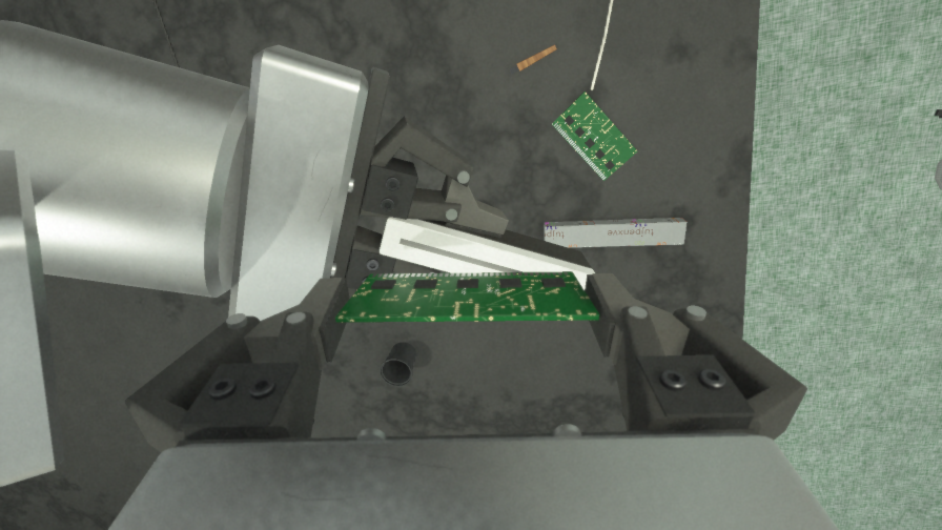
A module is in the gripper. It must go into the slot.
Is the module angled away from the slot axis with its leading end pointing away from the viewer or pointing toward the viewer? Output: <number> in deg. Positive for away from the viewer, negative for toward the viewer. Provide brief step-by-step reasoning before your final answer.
If it were straight, the module would be seen about 28° from end-on
It's seen about 18° from end-on
Its back end leans 28 - 18 = 10° toward the viewer, so its leading end points away from the viewer
Answer: 10
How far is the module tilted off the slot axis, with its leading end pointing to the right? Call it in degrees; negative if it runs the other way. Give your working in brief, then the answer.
Leading end at [470, 274]
30 mm back along its center line: [467, 306]
If it were straight, that would be at [474, 321]
The difference has a component of 5.1 px to the left
At about 3.38 px/mm, that's 5.1 / 3.38 = 1.5 mm
Its back end leans asin(1.5 / 30) = 3° that way, so its leading end points to the right
Answer: 3
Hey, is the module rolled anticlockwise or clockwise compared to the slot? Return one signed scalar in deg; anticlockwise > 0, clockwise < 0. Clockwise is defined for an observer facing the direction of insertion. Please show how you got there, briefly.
Across its leading end, its midline runs from [374, 275] to [568, 273]
Matched to the slot, that would run from [377, 245] to [561, 303]
So it's rolled about 19° anticlockwise
Answer: 19
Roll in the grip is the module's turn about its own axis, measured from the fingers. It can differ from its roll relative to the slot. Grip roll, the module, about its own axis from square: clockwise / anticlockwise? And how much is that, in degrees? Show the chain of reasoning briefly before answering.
Across its leading end, its midline runs from [374, 275] to [568, 273]
Square in the fingers, that would run from [374, 274] to [568, 274]
So it's rolled about 1° anticlockwise
Answer: Anticlockwise, 1°
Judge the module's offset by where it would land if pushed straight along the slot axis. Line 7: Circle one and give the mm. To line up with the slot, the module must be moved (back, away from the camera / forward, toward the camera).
Back, away from the camera, 4.5 mm
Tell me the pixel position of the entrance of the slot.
[491, 266]
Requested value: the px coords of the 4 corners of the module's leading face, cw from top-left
[374, 273], [568, 271], [568, 275], [374, 278]
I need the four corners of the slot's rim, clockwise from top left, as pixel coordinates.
[402, 238], [576, 286], [574, 291], [400, 244]
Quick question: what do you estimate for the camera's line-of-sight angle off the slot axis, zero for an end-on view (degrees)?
27°
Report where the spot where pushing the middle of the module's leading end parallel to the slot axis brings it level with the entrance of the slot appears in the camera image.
[469, 258]
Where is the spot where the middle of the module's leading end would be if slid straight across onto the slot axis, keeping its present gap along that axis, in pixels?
[494, 282]
